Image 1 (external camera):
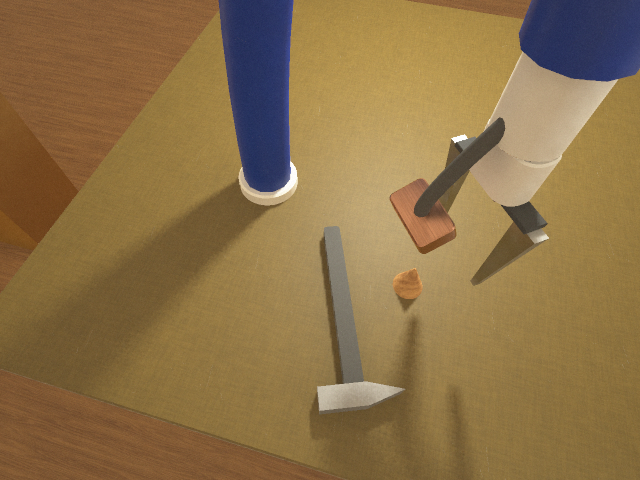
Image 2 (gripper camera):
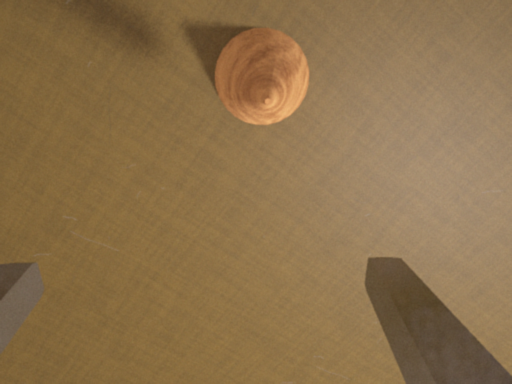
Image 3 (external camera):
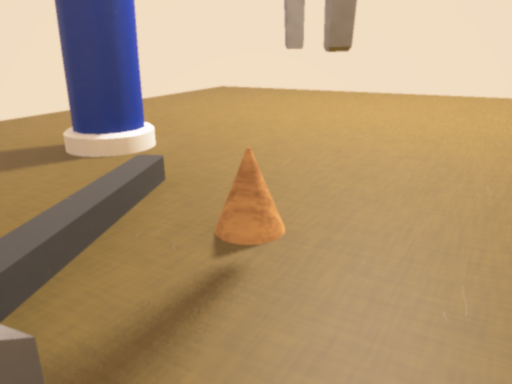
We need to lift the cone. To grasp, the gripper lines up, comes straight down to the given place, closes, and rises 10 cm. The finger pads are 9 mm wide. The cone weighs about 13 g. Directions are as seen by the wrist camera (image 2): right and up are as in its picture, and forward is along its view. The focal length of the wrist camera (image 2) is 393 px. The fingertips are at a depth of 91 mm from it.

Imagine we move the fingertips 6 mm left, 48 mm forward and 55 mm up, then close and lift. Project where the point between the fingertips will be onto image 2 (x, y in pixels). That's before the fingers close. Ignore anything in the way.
(204, 89)

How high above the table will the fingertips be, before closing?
31 mm

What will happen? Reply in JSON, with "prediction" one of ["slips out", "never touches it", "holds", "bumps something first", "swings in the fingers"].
{"prediction": "holds"}

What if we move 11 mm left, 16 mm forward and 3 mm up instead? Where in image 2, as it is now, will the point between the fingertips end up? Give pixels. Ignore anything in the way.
(173, 248)

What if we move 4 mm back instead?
(202, 276)
